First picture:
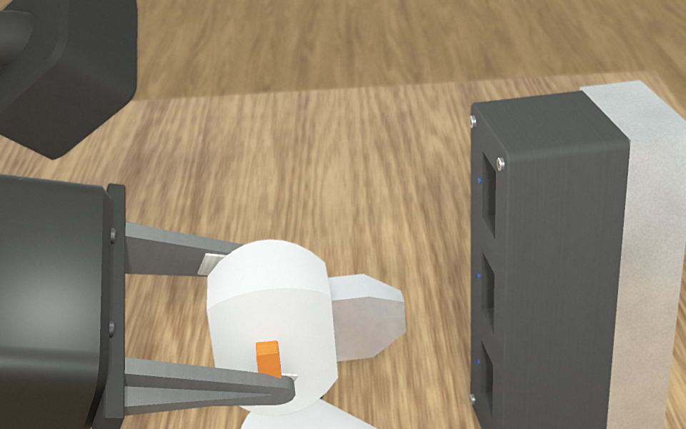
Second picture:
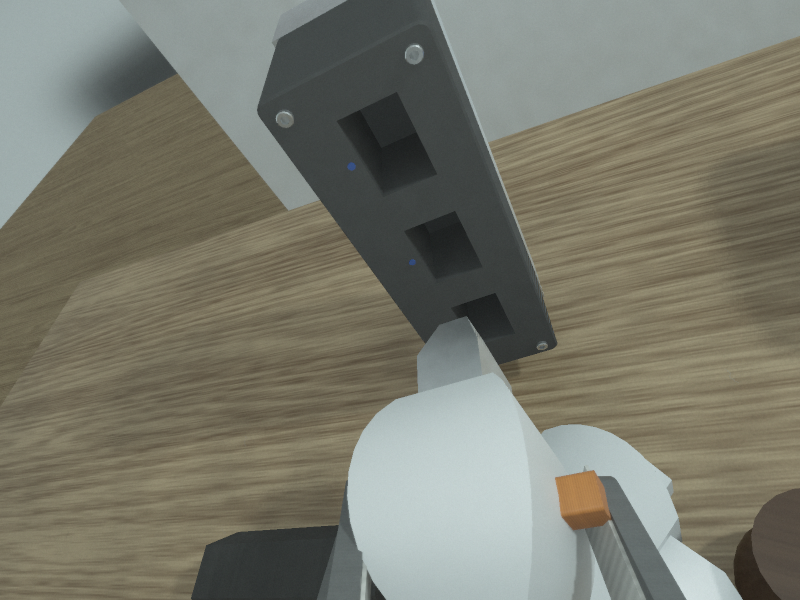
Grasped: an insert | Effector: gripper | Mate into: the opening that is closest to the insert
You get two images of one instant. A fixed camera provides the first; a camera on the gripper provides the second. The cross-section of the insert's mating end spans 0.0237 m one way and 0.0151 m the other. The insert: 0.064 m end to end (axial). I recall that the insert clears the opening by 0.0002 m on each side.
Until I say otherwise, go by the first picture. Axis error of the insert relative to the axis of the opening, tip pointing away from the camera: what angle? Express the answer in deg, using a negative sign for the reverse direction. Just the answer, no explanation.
-2
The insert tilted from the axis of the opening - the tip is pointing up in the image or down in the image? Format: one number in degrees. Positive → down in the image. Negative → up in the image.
1
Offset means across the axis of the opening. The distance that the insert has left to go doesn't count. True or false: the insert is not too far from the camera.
False
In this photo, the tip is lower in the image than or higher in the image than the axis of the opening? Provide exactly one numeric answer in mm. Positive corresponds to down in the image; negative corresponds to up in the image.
2.7
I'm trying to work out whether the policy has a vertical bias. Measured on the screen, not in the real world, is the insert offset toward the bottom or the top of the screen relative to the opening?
Bottom
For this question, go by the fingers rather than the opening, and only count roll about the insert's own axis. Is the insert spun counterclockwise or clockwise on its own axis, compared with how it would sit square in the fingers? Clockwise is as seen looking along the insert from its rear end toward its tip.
Counterclockwise
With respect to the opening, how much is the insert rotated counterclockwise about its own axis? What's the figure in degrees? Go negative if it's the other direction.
3
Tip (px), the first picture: [403, 311]
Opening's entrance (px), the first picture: [487, 292]
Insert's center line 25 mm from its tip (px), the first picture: [329, 319]
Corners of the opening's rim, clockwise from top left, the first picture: [481, 250], [494, 273], [493, 334], [481, 309]
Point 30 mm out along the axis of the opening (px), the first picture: [400, 303]
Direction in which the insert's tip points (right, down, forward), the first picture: [0.99, -0.11, 0.06]
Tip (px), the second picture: [461, 332]
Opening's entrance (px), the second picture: [444, 249]
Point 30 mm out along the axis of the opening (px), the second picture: [457, 328]
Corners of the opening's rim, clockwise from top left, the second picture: [403, 231], [455, 210], [482, 267], [435, 283]
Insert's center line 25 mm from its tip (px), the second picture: [471, 420]
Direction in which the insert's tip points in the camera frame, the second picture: [-0.01, -0.75, 0.66]
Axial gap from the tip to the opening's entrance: 29.3 mm
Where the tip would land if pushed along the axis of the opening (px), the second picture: [449, 256]
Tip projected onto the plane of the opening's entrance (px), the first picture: [487, 300]
